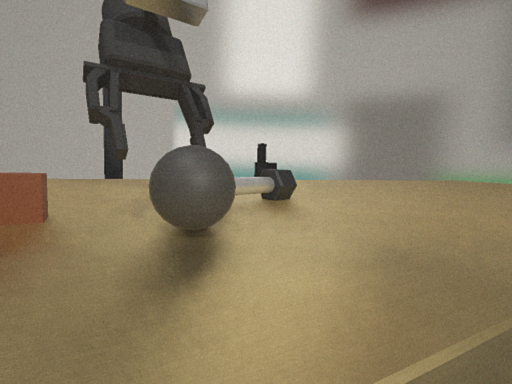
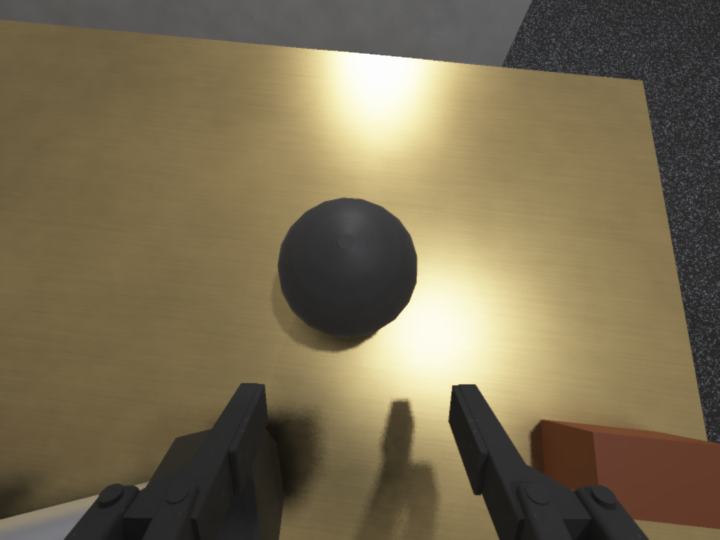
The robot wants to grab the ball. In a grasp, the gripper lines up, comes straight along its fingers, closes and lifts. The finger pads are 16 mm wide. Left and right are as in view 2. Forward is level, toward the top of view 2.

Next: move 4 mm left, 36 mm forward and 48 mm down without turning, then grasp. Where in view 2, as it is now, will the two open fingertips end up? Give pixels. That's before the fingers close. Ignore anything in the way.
(289, 321) and (413, 321)

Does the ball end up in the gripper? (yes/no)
no

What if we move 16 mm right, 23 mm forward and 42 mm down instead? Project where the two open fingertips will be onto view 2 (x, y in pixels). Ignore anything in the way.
(323, 345) and (454, 346)

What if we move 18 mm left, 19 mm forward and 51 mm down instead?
(261, 355) and (386, 355)

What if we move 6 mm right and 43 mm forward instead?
(290, 286) and (454, 287)
